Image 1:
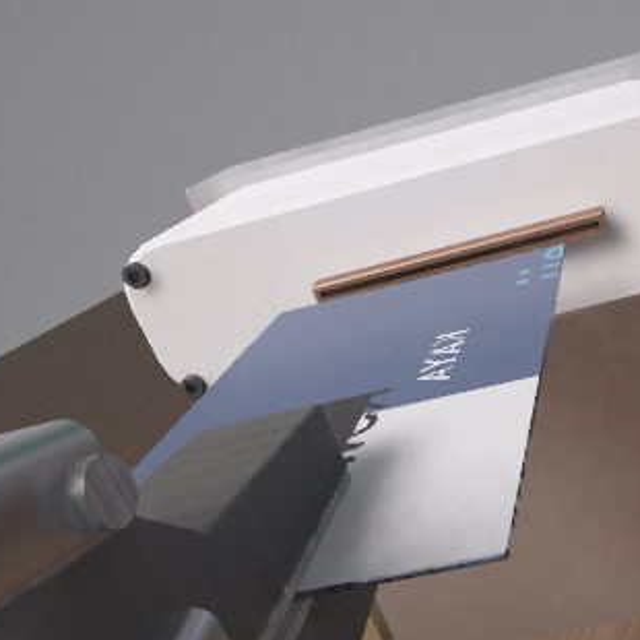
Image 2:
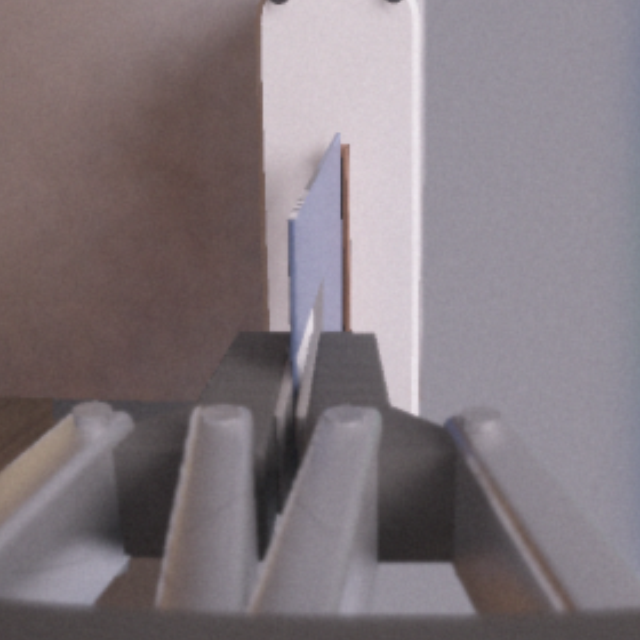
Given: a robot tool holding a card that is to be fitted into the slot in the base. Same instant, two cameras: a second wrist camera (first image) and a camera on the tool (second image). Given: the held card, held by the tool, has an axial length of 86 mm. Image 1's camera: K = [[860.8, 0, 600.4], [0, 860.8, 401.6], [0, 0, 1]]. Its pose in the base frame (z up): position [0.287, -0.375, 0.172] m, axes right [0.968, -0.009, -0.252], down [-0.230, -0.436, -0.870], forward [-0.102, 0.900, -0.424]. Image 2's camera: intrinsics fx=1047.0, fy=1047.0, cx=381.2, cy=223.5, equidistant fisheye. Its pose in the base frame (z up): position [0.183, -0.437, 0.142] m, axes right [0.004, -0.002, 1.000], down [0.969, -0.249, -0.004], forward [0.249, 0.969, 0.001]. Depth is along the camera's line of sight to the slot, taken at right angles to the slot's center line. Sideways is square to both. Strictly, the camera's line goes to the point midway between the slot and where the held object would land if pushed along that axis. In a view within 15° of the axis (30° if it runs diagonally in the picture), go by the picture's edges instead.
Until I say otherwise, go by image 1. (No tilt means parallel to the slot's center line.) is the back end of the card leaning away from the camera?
yes
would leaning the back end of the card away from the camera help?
no
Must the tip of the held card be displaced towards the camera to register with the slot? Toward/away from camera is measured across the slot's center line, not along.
yes
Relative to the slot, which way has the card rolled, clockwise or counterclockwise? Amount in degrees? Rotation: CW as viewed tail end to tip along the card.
0°
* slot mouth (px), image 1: (457, 260)
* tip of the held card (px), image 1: (419, 281)
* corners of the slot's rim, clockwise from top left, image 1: (324, 291), (592, 221), (594, 228), (326, 297)
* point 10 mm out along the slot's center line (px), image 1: (449, 276)
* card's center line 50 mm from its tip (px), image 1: (337, 417)
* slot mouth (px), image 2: (340, 276)
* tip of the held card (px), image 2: (339, 261)
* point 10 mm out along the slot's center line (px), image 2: (339, 290)
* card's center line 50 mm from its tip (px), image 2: (318, 336)
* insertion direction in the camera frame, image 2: [0.00, -0.25, 0.97]
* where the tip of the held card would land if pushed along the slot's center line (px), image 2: (340, 250)
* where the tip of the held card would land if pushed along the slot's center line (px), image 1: (427, 267)
